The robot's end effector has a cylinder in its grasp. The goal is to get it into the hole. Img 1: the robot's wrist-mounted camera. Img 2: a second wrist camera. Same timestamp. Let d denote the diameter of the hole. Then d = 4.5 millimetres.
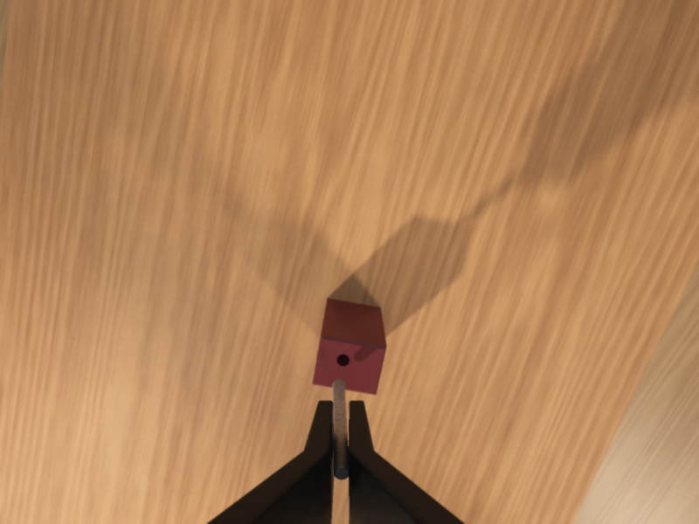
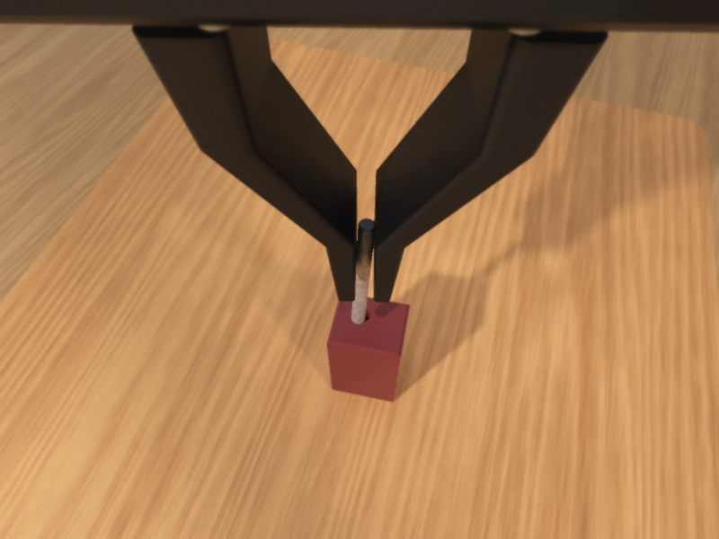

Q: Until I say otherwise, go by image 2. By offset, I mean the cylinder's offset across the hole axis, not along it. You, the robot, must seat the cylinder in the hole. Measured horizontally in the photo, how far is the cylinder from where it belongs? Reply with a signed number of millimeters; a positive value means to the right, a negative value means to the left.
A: -1.5 mm
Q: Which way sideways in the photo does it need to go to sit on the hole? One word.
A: right
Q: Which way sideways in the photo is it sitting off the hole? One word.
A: left
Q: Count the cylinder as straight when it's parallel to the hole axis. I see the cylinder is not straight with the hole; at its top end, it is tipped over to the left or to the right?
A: It is tipped to the right.
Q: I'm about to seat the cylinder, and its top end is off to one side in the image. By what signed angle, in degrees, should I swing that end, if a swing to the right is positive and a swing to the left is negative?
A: -2.6°
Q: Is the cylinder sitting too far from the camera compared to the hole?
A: No
